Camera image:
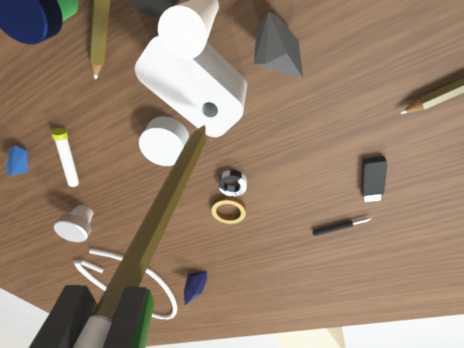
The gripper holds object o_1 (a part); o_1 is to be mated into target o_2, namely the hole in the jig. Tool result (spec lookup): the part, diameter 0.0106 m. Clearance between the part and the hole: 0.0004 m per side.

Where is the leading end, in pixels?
[205, 124]
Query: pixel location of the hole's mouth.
[209, 109]
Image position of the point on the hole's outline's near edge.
[212, 102]
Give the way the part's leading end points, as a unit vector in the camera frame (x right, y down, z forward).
[0.22, -0.69, 0.69]
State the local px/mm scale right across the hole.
1.6
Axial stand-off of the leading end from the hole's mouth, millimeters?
12 mm
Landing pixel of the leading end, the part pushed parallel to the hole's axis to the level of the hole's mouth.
[208, 115]
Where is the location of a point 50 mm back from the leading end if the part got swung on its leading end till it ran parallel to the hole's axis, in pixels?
[187, 175]
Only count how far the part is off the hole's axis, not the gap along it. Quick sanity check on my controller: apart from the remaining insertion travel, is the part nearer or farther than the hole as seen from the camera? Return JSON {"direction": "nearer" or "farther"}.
{"direction": "farther"}
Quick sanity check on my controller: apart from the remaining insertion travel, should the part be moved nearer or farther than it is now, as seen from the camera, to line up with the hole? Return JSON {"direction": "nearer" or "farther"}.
{"direction": "nearer"}
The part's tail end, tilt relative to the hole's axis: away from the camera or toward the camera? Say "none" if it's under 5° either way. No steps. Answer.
Away
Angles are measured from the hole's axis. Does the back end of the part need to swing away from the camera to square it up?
No
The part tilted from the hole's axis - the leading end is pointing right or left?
Right
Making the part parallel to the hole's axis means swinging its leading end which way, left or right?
Left
